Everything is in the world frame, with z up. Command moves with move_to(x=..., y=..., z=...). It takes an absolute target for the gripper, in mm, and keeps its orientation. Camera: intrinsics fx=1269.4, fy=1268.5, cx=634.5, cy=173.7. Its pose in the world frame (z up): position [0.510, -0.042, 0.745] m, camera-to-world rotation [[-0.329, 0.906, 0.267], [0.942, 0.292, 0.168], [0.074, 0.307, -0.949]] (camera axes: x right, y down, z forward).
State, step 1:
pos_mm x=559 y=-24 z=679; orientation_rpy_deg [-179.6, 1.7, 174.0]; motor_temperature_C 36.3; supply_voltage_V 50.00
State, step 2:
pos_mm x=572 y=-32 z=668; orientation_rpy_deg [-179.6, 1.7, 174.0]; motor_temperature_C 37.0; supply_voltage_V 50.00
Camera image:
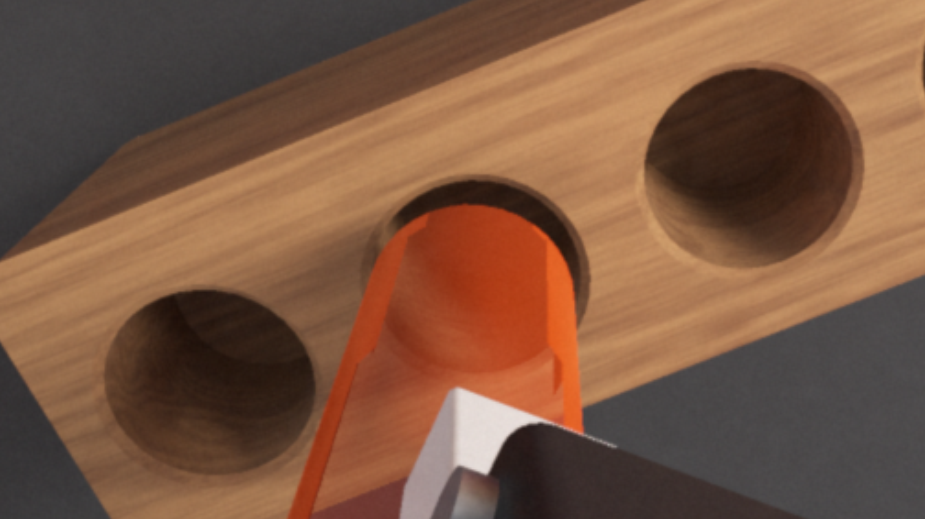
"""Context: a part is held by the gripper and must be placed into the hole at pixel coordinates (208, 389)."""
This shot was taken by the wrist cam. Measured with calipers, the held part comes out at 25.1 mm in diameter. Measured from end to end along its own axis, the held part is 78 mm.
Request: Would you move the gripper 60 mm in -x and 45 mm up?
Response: move_to(x=512, y=-32, z=713)
